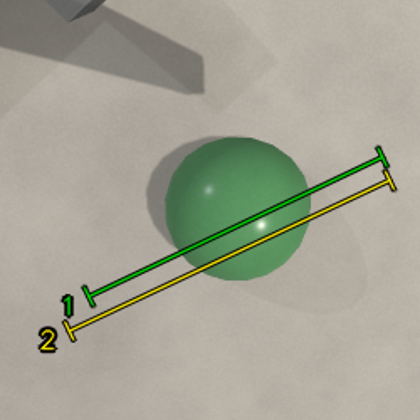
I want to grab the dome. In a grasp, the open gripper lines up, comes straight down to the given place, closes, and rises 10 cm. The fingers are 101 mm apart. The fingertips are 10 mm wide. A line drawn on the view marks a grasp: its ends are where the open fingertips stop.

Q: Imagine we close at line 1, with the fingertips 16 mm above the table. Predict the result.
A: It slips out of the fingers as they lift.
